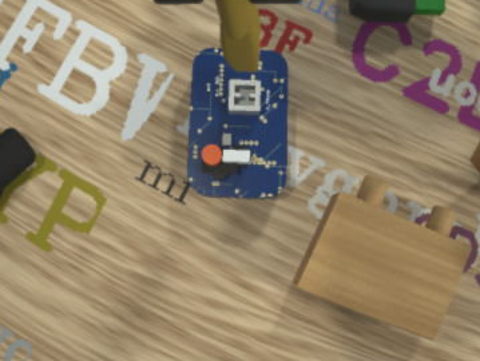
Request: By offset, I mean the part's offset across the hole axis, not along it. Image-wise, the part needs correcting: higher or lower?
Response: Lower
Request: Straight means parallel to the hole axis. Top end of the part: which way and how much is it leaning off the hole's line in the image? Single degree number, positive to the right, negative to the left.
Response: -4.6°
